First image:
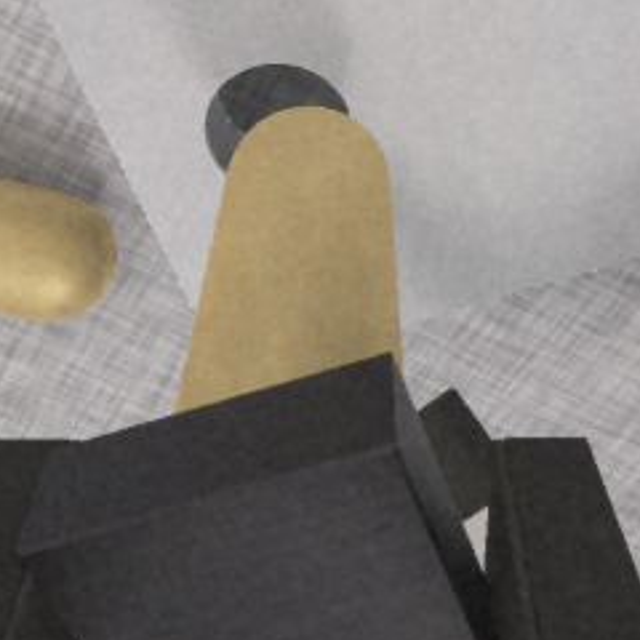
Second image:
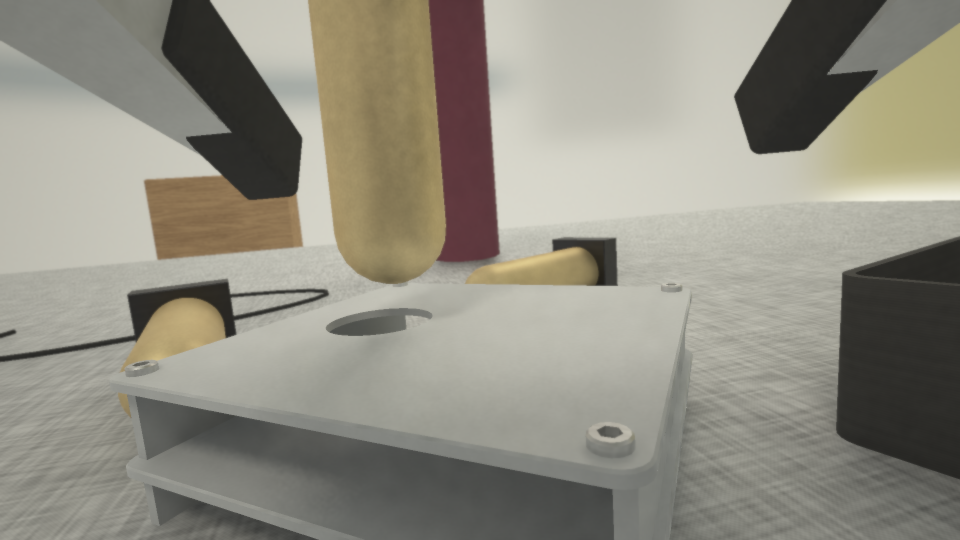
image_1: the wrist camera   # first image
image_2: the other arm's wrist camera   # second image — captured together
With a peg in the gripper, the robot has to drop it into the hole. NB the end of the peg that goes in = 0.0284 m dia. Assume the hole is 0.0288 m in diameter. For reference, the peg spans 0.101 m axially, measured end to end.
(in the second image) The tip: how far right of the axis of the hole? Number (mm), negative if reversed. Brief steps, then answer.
Tip at [396, 282], hole at [380, 320]
Gap along the axis ≈ 10.9 mm
Pushed straight in, it lands at [400, 322]
Its miss has a component of 19.6 px right
Scale that way ≈ 3.77 px/mm
Offset = 19.6 / 3.77 = 5.2 mm
Final answer: 5.2

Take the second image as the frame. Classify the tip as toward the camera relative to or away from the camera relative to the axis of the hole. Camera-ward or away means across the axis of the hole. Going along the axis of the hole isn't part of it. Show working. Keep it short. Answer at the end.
The second image: tip at [396, 282], hole at [380, 320]
The first image: tip at [311, 150], hole at [278, 131]
Let g be the gap along the axis, d the offset away from the second image's camera, and s the offset to the right in the second image
s ≈ 5.2 mm
In the second image it looks 9.5 mm out along the axis: 0.97 g + 0.23 d = 9.5
In the first image it looks 6.5 mm across the axis (right is positive): -0.91 d + 0.41 s = 6.5
Solving: g = 10.9 mm, d = -4.8 mm
Final answer: Toward
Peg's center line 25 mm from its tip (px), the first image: [306, 221]
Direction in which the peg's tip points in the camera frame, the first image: [-0.03, -0.41, 0.91]
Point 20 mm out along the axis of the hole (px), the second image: [372, 248]
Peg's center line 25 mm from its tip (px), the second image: [386, 186]
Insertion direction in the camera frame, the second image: [0.07, 0.99, 0.15]
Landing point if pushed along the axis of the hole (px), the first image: [313, 123]

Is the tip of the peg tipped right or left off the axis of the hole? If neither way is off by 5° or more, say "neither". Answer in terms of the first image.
neither
